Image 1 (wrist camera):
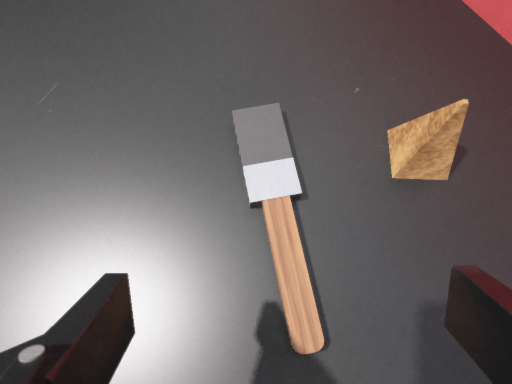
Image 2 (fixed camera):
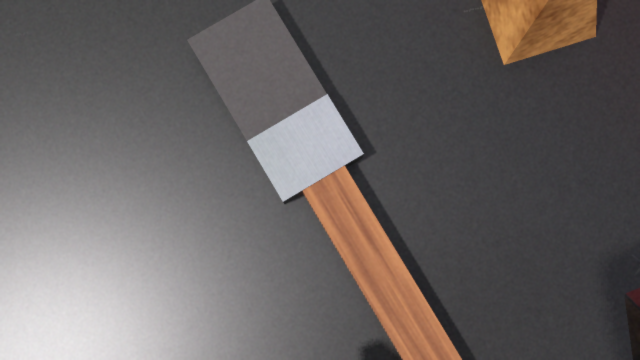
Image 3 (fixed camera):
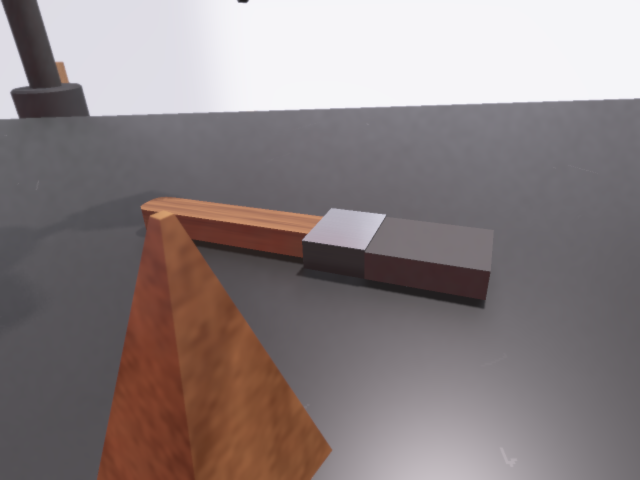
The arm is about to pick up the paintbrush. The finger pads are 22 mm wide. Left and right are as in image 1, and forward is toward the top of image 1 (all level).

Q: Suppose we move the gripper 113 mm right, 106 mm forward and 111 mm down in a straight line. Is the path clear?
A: No
